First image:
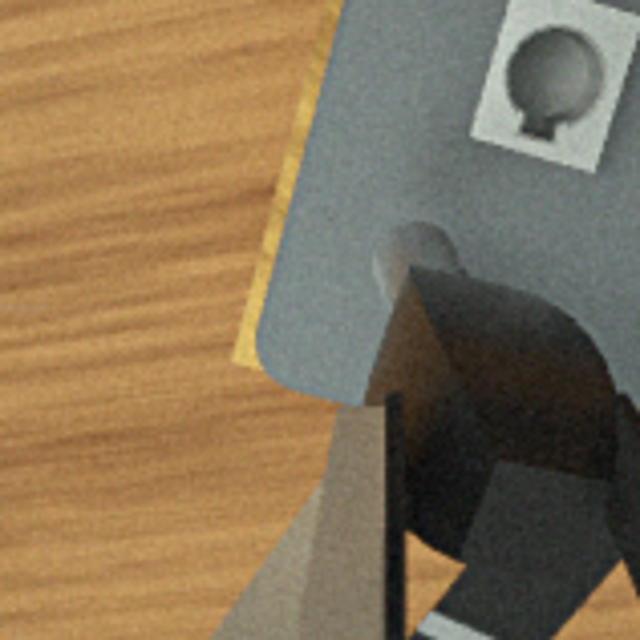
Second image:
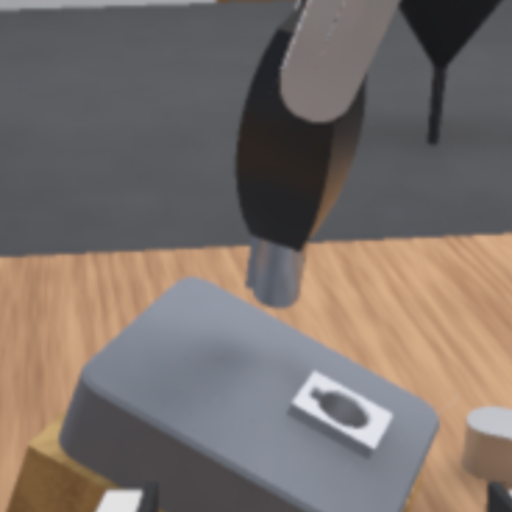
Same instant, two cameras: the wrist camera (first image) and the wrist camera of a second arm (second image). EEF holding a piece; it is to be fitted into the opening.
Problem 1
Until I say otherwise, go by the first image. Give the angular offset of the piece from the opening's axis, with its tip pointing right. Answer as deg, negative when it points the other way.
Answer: -10
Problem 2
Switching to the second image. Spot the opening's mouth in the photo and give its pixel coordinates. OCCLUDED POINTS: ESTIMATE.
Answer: (343, 408)
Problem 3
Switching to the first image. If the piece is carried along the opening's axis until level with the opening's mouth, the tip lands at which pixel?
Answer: (412, 247)
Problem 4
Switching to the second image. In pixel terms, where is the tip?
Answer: (275, 294)
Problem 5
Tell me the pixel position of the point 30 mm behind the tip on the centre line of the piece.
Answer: (294, 172)
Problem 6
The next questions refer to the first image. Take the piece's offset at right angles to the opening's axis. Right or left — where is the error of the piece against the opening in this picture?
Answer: Left
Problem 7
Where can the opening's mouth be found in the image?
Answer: (556, 77)
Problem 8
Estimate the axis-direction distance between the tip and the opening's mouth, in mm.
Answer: 10.2 mm
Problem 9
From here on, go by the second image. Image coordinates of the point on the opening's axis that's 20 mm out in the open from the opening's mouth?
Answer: (385, 333)
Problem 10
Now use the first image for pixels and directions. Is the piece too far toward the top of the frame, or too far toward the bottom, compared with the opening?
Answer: Too far toward the bottom
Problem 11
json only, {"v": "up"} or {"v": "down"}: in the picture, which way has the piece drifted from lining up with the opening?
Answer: {"v": "down"}
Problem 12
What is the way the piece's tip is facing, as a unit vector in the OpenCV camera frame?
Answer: [-0.17, -0.52, 0.84]
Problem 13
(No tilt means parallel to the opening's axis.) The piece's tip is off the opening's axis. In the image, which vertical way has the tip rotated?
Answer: Up
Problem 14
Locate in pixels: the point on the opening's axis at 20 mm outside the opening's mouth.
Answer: (574, 85)
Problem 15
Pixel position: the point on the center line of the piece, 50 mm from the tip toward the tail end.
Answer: (509, 468)
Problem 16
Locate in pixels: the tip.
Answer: (413, 259)
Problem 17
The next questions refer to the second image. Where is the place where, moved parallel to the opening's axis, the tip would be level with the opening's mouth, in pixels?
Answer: (258, 332)
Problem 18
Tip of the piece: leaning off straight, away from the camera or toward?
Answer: Away
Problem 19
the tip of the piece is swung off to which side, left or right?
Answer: right
